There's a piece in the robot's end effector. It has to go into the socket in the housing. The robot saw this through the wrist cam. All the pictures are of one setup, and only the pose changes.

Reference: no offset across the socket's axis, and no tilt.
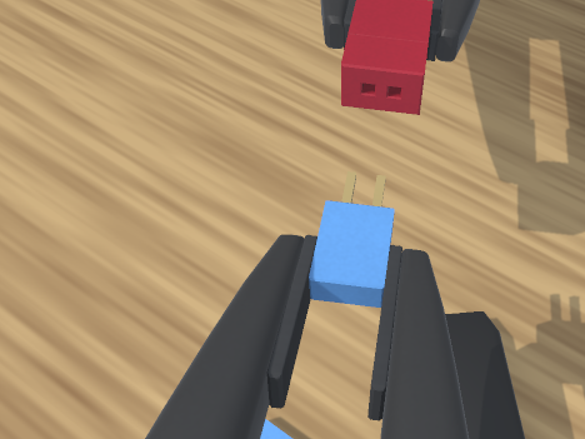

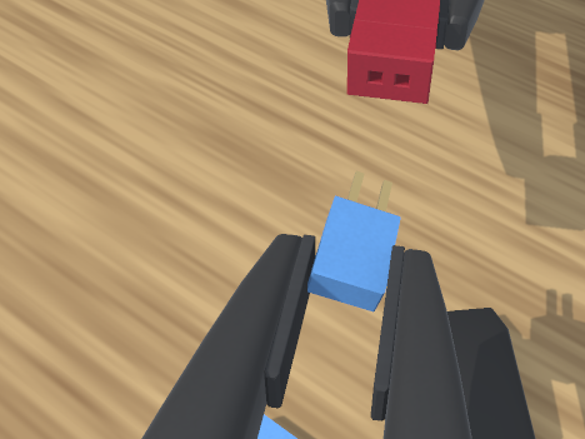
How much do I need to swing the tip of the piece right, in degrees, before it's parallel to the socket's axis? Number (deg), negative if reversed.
-4
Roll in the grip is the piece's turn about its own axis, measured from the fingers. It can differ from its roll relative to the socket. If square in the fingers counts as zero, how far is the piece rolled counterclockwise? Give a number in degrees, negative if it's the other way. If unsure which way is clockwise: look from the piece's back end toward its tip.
-13
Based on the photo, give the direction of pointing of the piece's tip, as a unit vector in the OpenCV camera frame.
[0.16, -0.75, 0.65]
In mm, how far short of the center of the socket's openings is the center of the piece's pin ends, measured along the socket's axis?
21.0 mm

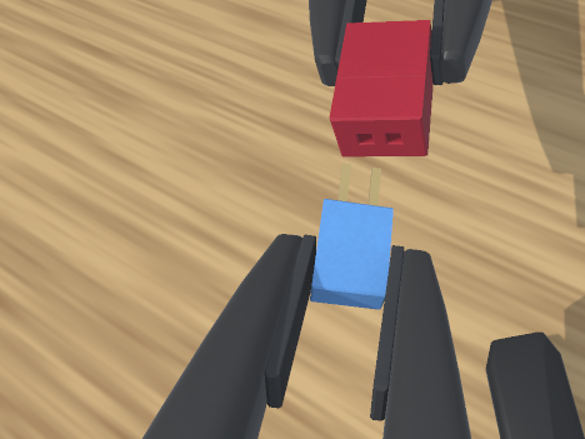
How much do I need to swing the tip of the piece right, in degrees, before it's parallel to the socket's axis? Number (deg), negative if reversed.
2
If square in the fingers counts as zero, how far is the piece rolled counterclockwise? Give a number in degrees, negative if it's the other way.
-7
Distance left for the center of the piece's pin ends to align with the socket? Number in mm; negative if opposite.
-2.4
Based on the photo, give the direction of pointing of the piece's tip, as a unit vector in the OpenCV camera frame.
[0.06, -0.87, 0.49]
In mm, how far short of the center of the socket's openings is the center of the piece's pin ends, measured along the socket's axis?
6.5 mm
